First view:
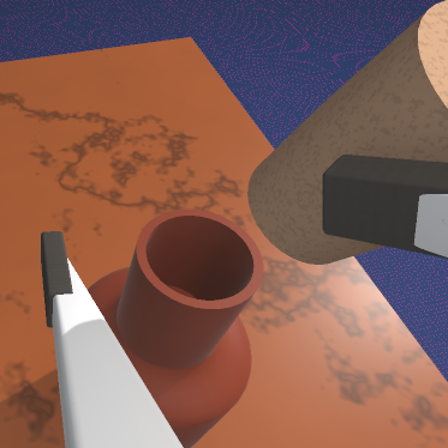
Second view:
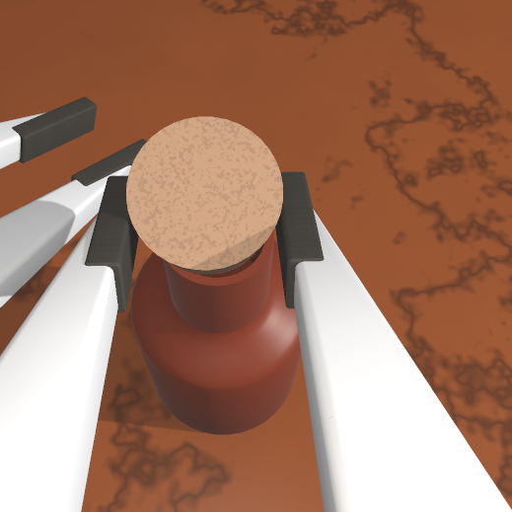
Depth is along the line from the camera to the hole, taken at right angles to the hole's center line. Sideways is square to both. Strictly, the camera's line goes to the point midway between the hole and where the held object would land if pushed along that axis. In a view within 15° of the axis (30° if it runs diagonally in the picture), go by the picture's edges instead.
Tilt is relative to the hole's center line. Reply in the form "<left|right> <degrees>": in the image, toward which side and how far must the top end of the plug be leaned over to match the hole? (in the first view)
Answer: left 19

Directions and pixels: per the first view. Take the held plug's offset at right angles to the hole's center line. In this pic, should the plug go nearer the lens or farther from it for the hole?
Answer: Farther

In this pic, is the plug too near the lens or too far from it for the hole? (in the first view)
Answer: Too near

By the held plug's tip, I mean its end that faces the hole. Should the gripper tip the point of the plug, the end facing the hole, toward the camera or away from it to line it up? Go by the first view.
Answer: Toward the camera

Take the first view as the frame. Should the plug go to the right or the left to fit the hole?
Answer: It should go to the left.

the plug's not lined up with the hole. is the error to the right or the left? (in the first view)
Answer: to the right

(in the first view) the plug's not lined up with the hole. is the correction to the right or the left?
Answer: to the left
